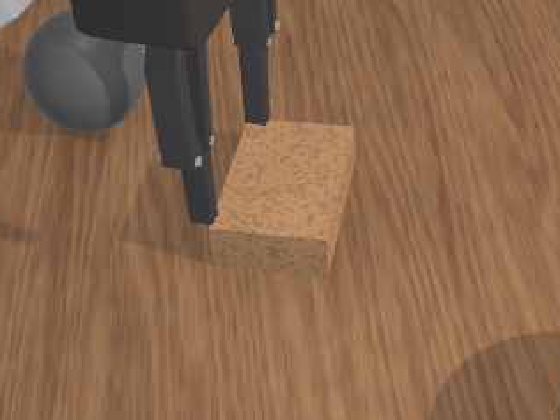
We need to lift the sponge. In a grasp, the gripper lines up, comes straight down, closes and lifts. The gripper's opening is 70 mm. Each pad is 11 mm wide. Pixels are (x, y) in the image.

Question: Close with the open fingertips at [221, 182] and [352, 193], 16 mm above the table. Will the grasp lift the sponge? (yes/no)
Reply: yes
